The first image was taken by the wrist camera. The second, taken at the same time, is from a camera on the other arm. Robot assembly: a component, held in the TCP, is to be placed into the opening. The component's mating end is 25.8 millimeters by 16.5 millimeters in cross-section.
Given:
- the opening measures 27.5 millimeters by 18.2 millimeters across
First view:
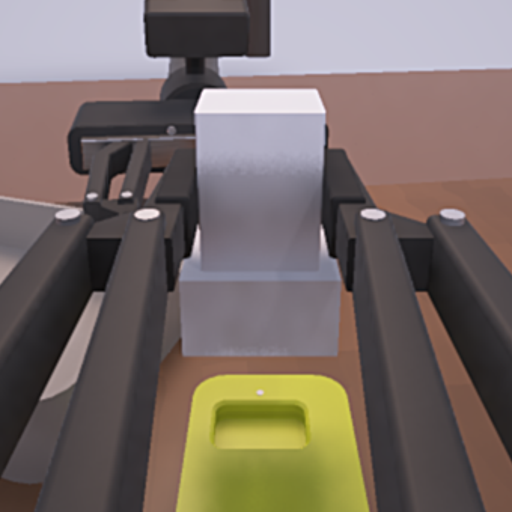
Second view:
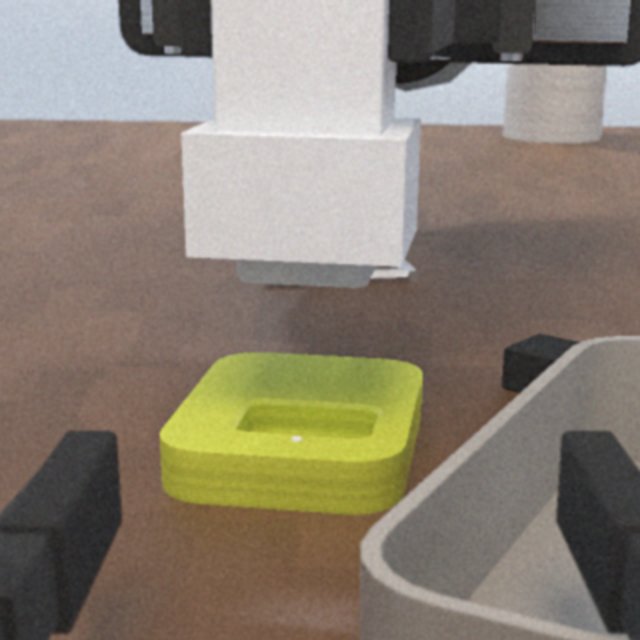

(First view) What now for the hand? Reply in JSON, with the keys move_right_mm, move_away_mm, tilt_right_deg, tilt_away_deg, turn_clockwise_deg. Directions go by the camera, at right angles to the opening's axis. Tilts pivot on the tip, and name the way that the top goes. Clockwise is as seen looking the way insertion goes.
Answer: {"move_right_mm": 0.0, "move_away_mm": 0.0, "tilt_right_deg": 0, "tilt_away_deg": 0, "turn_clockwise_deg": 0}
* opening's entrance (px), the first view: (260, 422)
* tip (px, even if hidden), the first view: (260, 338)
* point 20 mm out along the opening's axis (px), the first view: (260, 366)
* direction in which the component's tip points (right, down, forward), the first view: [0.00, 0.94, 0.33]
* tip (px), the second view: (308, 275)
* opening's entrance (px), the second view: (307, 417)
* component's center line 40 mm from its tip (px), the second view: (308, 58)
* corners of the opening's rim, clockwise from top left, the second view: (251, 398), (379, 406), (369, 437), (232, 429)
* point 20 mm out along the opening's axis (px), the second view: (307, 322)
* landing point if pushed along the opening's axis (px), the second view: (307, 417)
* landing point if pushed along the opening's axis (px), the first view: (260, 422)
